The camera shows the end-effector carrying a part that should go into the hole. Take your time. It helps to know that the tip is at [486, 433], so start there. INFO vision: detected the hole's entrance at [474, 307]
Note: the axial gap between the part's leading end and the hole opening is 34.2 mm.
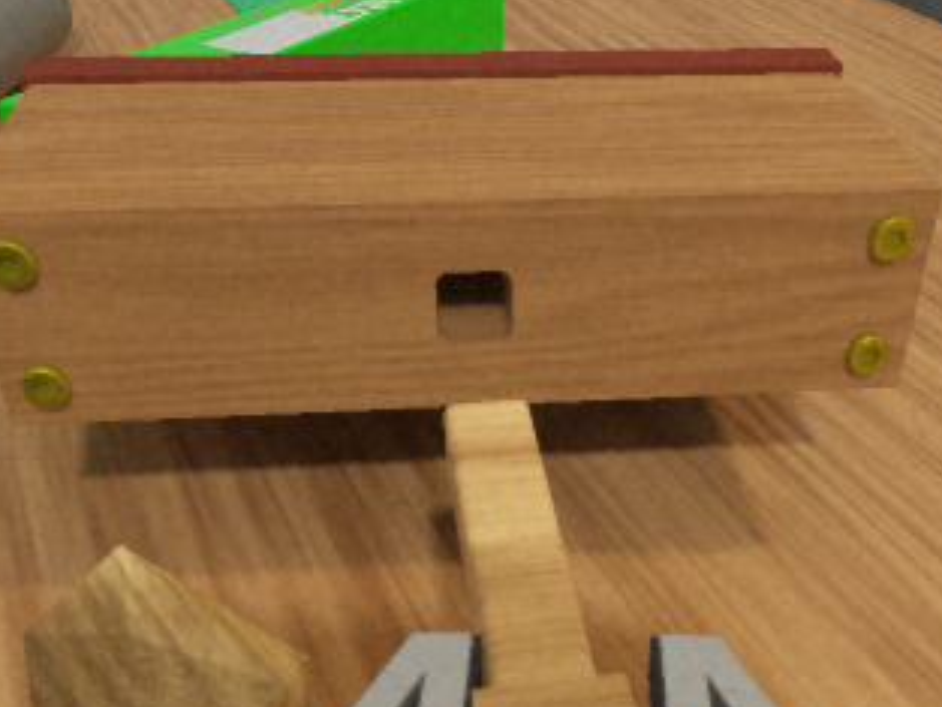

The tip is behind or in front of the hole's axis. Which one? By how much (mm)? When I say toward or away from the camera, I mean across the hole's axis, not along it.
in front, 3.4 mm
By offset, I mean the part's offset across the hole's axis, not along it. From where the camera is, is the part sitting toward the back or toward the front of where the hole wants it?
front
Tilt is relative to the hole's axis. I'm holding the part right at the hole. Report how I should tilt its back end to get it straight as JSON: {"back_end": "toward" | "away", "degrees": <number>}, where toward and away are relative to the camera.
{"back_end": "toward", "degrees": 5}
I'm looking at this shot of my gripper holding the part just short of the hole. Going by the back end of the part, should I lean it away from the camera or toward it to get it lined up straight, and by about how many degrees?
Toward the camera, 5°
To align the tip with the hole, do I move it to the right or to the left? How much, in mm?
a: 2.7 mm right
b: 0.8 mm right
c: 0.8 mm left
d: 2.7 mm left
b
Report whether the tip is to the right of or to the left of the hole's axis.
left
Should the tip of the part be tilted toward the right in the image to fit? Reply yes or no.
yes
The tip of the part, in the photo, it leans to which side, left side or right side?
left
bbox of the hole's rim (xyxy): [434, 270, 512, 344]
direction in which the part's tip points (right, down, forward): [-0.16, -0.71, 0.68]
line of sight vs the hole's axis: 26°
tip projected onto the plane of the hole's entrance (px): [464, 282]
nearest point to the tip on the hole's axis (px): [498, 461]
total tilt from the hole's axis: 5°
